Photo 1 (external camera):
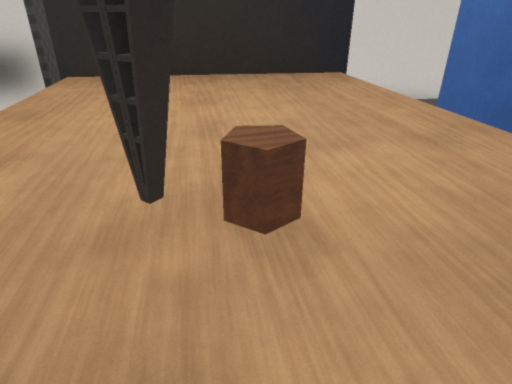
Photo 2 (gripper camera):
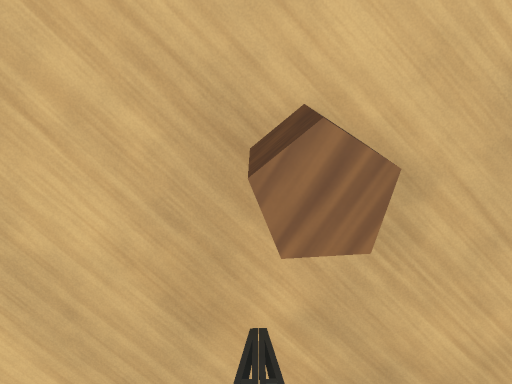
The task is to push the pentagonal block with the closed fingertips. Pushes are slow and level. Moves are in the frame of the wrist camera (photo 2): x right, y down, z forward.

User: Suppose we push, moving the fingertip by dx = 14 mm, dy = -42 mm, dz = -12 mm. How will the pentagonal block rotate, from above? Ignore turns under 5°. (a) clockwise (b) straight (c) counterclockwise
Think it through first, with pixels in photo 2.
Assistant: The push goes from (258, 337) to (303, 219).
In photo 2, it goes mostly up.
The center of mass is at (314, 177). Projected to the push's height, it's at (316, 181).
The push's line passes through the center of mass.
Pushing up, through the center of mass, slides it with almost no turn.
Answer: b
